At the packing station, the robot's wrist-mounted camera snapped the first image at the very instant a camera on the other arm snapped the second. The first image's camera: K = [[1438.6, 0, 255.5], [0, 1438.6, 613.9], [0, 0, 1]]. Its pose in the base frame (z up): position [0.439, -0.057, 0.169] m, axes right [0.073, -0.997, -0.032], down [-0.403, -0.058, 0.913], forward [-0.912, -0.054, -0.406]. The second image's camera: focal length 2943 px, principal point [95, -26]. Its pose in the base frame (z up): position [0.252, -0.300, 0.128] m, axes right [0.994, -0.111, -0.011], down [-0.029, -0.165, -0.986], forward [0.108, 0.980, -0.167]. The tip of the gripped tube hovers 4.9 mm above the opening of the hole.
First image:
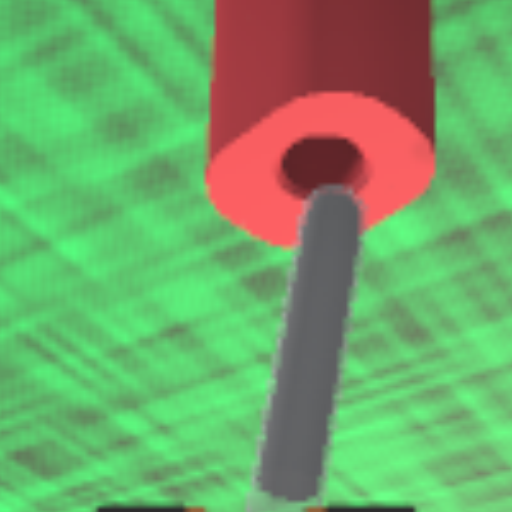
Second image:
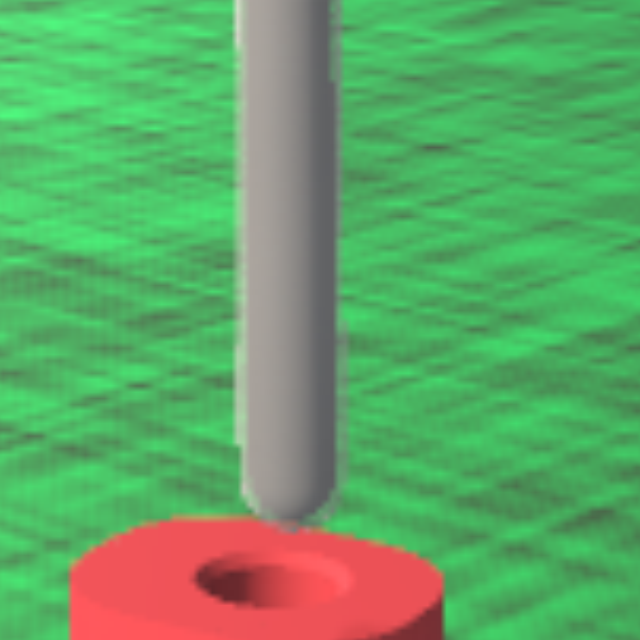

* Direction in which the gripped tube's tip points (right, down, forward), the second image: [0.01, 1.00, 0.04]
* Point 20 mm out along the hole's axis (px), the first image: [321, 295]
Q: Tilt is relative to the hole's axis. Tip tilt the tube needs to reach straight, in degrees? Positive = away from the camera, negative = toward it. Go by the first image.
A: -2°
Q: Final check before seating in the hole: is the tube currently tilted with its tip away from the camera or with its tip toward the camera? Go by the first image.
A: It is tilted with its tip 2° away from the camera.
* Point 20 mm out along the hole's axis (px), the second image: [273, 346]
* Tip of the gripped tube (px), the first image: [338, 193]
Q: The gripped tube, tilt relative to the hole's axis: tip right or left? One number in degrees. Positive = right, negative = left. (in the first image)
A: 7
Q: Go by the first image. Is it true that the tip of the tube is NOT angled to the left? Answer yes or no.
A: yes
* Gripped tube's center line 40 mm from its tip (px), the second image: [288, 43]
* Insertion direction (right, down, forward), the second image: [0.01, 0.99, 0.17]
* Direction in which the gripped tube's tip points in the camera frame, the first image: [0.16, -0.89, 0.42]
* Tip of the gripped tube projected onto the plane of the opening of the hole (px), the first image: [338, 164]
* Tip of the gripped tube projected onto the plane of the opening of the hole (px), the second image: [292, 585]
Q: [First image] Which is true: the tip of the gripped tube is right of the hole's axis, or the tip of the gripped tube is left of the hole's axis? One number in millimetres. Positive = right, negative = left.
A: 2.0
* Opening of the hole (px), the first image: [323, 169]
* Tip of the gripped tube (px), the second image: [292, 529]
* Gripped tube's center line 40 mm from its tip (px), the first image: [293, 456]
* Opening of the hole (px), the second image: [273, 578]
